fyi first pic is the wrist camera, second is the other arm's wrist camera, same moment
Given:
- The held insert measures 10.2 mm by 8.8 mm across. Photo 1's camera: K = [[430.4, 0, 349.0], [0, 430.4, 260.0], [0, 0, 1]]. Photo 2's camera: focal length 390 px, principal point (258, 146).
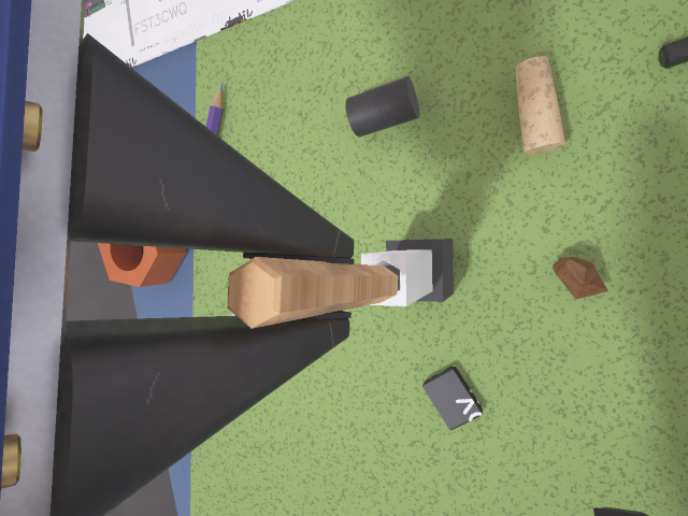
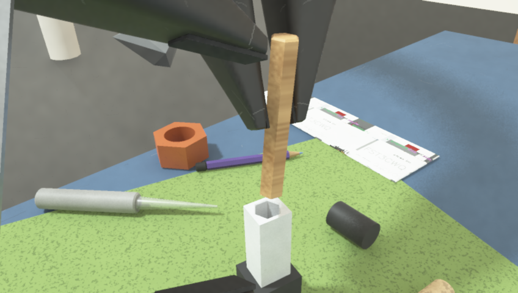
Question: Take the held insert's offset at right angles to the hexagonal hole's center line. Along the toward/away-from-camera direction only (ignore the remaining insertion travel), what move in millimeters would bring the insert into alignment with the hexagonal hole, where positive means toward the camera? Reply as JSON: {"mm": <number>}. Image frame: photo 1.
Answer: {"mm": -3.2}
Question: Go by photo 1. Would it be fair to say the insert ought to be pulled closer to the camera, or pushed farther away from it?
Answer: pushed
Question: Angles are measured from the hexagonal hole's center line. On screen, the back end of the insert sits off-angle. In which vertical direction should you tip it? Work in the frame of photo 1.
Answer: Down
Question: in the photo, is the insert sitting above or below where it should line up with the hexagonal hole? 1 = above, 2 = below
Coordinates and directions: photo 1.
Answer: 2
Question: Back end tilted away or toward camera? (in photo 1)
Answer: toward
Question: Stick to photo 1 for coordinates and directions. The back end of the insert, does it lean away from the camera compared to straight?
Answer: No
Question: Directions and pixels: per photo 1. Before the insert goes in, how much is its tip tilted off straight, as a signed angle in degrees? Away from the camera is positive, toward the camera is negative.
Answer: +2°
